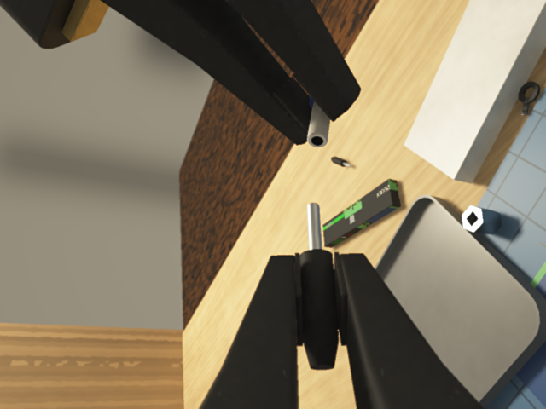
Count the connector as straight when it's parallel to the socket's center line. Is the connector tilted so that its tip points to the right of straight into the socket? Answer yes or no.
no
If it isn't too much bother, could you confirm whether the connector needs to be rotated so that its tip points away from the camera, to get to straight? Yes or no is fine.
Yes
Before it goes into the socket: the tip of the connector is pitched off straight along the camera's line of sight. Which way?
Toward the lens
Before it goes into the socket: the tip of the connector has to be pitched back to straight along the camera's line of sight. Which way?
Away from the lens
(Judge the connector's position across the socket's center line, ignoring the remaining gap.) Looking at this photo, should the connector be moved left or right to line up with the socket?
It should be moved left.
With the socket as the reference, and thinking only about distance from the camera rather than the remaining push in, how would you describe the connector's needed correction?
Closer to the camera
